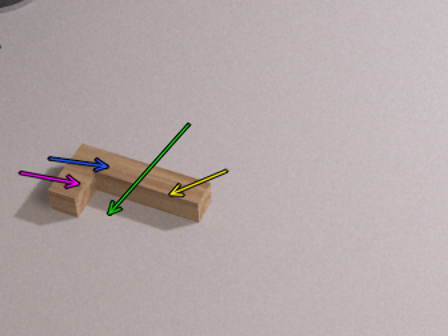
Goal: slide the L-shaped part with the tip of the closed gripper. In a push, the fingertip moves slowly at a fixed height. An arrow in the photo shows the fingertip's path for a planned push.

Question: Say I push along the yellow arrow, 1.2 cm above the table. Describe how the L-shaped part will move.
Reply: It slides, and turns clockwise by about 30° (seen from above).

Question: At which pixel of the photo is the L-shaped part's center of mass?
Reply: (124, 184)

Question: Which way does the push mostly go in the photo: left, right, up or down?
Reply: left
